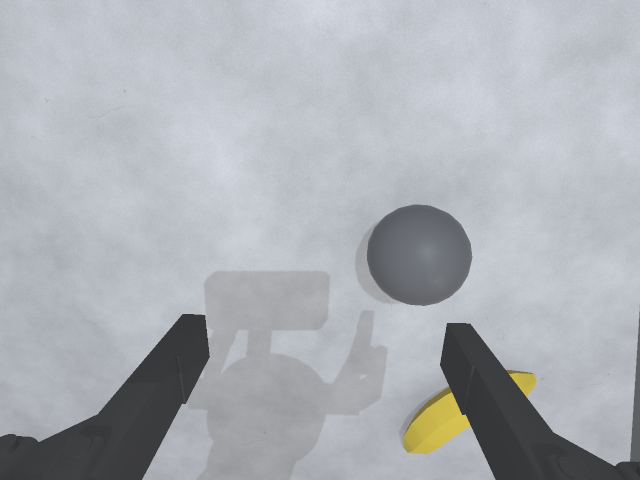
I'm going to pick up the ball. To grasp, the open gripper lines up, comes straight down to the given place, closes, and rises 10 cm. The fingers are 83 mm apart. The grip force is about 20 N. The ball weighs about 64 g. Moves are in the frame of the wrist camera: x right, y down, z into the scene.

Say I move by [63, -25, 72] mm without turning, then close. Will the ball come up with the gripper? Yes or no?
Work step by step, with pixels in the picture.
Open fingertips: [359, 255] and [507, 260]
Their height above the table: 37 mm
Way in: clear.
The fingers overlap it by 22 mm from their tips.
Width at the pads: 55 mm
Once gripped, the pads press on it about 10° from head-on.
Weight: about 64 g
Center of mass: [417, 254], 2 mm horizontally from the middle of where it's gripped
The pads can hold that.
Answer: Yes

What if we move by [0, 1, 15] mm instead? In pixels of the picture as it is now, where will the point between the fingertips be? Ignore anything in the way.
[324, 332]

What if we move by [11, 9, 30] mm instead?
[347, 340]

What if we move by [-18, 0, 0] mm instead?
[273, 340]

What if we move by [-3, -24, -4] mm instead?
[315, 274]

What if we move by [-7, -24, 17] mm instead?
[306, 268]

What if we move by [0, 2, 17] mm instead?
[323, 332]

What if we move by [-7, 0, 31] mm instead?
[306, 319]

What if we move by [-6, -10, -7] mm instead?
[307, 315]
